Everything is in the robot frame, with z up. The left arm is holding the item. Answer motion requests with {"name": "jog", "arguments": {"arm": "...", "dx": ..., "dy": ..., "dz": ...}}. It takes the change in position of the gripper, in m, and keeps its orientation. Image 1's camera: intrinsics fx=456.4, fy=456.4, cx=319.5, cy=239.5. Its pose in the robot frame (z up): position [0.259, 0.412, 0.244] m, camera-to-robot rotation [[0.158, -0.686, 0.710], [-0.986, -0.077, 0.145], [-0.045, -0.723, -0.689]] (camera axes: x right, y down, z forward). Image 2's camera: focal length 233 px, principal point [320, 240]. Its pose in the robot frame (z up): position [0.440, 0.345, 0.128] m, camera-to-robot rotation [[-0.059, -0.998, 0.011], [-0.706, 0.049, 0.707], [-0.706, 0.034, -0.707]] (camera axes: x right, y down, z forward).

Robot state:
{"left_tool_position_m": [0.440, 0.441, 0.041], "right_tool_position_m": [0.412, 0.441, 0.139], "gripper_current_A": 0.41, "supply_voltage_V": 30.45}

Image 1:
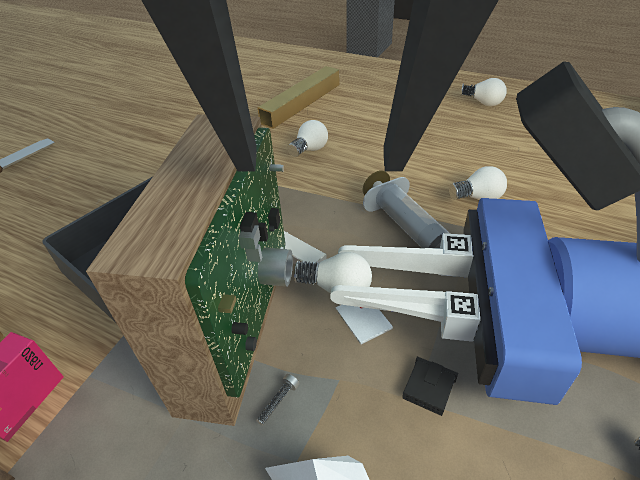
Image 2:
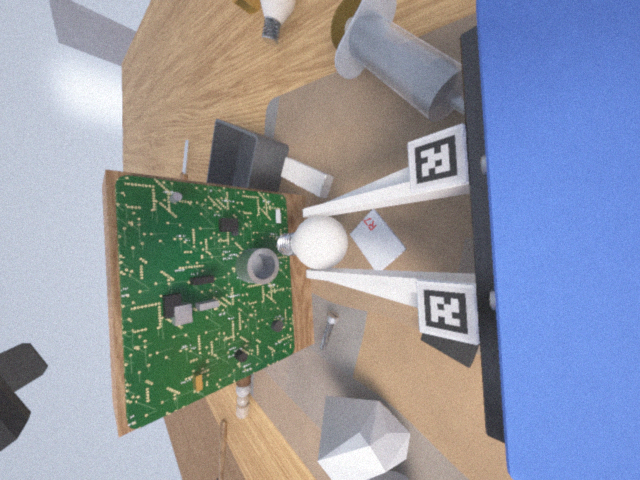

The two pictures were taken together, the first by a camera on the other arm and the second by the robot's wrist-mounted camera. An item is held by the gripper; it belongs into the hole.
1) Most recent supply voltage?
30.45 V

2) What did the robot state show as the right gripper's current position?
[0.412, 0.441, 0.139]
